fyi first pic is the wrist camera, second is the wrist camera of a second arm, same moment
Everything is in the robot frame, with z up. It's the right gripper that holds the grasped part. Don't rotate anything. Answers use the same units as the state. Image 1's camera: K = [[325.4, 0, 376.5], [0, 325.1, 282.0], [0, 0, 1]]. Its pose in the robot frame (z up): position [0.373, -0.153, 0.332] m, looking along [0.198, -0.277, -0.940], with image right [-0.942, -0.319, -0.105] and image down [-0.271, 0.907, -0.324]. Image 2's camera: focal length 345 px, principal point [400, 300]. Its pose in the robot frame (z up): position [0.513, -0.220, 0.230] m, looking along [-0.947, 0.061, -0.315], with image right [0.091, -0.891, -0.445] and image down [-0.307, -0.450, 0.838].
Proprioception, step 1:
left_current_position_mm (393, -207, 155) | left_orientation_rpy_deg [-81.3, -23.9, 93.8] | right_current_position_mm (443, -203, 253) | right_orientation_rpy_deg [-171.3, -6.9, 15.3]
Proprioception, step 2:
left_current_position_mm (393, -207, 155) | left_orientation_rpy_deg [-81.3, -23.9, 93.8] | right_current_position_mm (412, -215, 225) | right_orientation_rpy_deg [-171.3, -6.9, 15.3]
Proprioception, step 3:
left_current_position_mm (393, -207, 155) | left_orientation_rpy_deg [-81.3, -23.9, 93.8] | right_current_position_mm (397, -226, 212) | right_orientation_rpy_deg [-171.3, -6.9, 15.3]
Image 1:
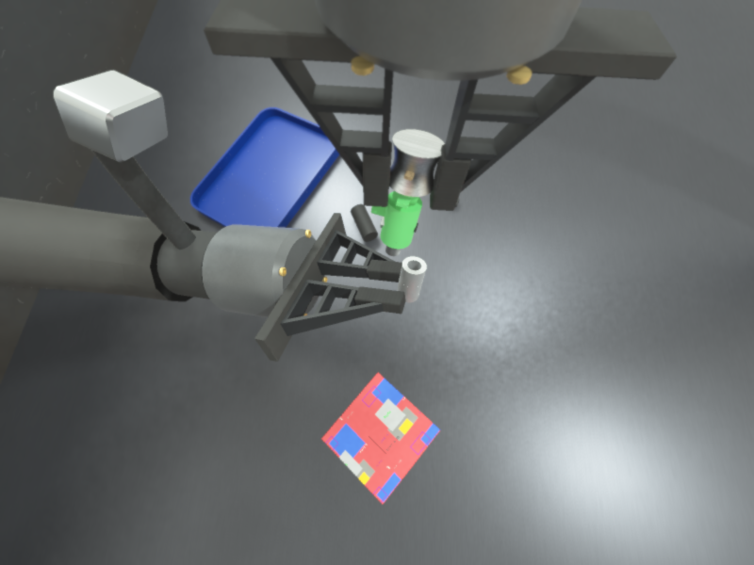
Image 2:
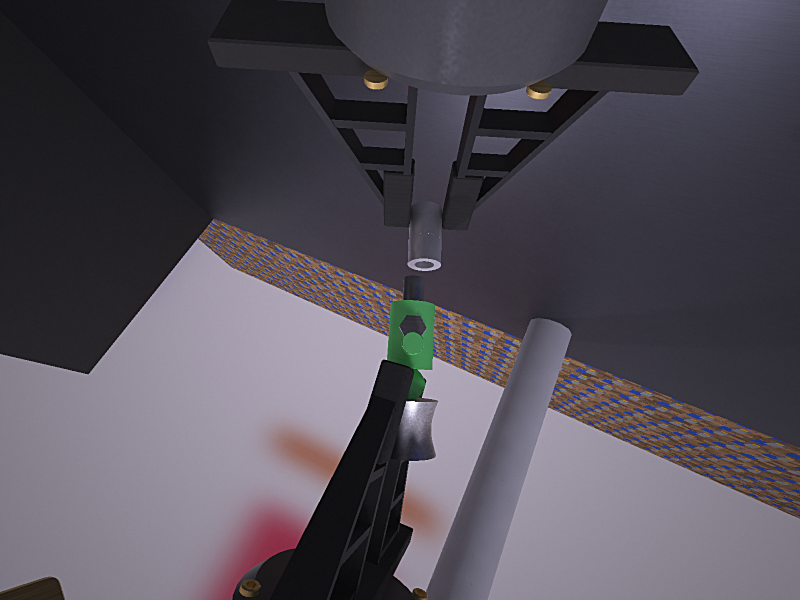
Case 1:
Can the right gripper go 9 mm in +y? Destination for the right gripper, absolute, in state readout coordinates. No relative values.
(397, -217, 212)
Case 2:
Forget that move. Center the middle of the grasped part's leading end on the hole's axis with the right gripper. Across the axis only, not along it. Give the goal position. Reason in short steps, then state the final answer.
Now at (397, -226, 212)
Move by (-12, -4, -3)
x: 397 - 12 = 385
y: -226 - 4 = -230
z: 212 - 3 = 209
Final answer: (385, -230, 209)
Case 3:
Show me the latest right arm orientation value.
[-171.3, -6.9, 15.3]
